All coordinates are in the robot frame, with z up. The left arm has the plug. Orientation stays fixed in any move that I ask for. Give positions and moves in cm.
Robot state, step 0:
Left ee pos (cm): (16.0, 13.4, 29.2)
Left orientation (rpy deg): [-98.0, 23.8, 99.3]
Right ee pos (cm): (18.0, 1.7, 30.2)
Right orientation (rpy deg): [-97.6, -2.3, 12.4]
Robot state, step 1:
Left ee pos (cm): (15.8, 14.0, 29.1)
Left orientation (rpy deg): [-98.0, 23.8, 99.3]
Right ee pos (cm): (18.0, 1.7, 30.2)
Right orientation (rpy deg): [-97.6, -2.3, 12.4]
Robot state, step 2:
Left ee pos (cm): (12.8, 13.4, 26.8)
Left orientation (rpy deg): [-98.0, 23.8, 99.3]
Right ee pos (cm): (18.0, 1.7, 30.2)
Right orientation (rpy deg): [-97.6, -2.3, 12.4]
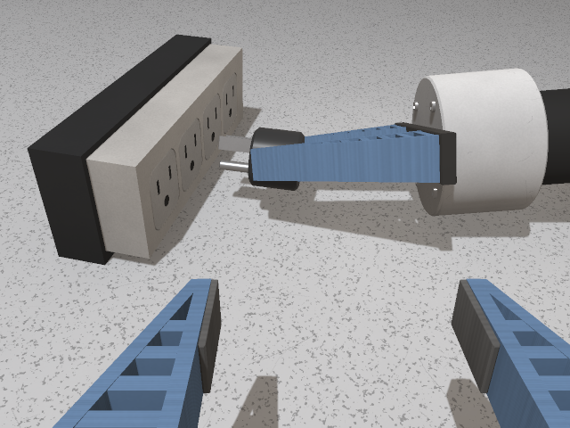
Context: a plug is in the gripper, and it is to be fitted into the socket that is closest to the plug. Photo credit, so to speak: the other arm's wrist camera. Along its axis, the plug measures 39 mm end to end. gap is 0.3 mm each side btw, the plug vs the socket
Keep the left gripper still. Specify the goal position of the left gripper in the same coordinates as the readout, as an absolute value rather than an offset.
(12.8, 13.4, 26.8)
